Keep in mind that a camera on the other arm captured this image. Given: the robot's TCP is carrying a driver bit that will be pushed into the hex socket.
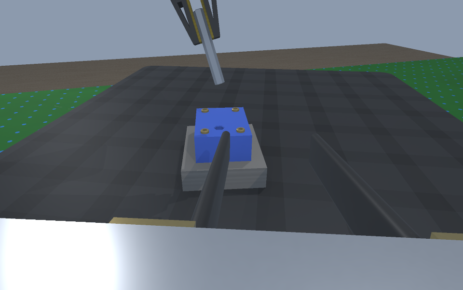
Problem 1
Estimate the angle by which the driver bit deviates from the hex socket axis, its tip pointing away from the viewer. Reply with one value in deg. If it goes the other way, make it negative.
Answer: -12
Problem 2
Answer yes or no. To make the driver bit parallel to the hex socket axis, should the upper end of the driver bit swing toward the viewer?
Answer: Yes
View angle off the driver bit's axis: 85°
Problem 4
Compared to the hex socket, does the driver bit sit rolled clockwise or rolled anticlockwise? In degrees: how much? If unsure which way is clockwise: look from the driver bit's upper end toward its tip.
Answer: Unclear from this view: probably between 40° clockwise and 6° anticlockwise. A closer look or another angle would help.
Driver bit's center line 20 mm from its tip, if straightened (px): [219, 42]
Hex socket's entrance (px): [219, 127]
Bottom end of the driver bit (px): [219, 83]
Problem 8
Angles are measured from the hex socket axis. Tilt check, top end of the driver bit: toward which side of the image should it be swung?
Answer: Right
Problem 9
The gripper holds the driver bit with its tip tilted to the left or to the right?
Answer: The tip is tilted to the right.
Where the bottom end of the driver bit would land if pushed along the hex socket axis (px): [220, 127]
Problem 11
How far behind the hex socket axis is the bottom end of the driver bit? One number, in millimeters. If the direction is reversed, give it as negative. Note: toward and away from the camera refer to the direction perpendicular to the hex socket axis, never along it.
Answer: 0.3
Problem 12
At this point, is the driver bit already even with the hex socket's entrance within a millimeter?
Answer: No
